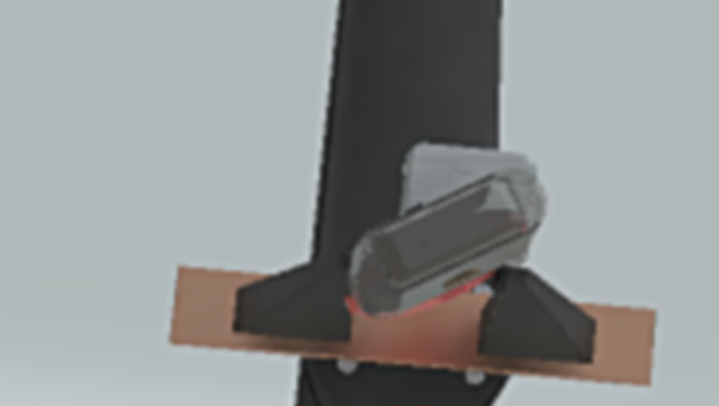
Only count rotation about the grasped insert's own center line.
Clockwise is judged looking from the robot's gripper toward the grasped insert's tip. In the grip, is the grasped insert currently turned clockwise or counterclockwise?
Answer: clockwise
